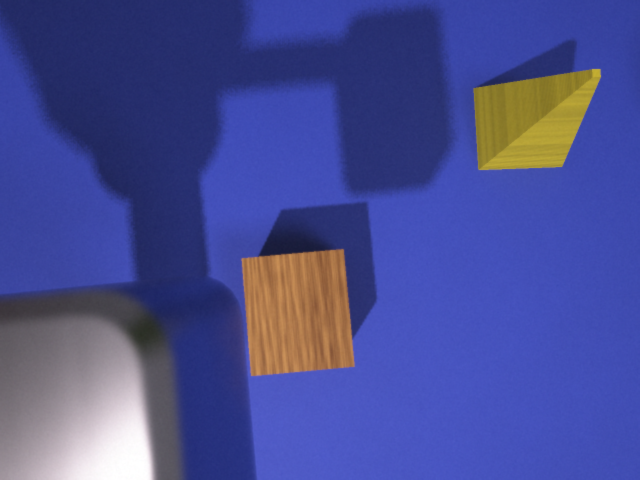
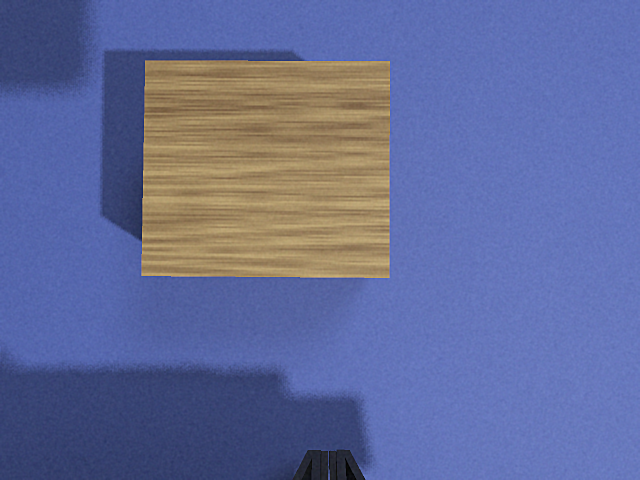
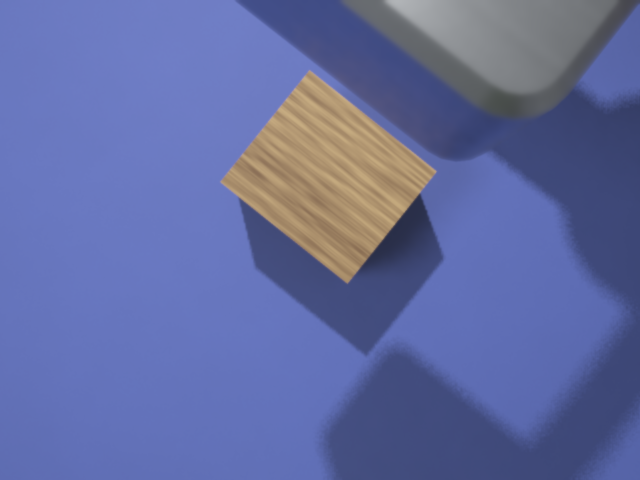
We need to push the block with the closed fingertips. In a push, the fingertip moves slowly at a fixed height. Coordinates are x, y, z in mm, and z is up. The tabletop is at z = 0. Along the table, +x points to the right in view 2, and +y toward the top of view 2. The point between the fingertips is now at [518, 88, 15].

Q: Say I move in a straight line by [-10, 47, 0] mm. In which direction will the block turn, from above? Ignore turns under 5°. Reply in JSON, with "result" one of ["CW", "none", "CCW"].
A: {"result": "none"}

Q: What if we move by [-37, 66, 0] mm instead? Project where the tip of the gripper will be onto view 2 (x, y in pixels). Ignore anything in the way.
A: [156, 144]
